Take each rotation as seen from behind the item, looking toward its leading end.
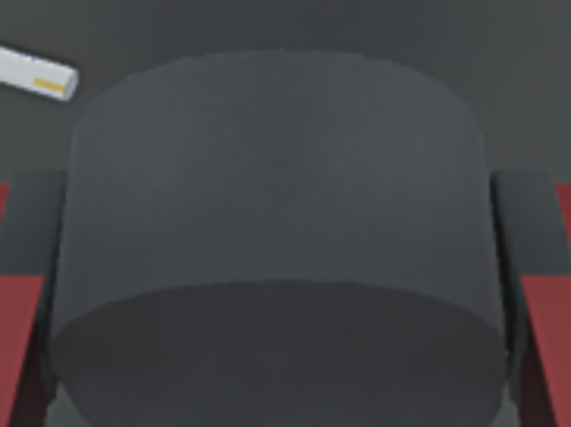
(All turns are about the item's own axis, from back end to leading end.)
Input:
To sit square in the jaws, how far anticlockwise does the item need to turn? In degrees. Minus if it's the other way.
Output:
-5
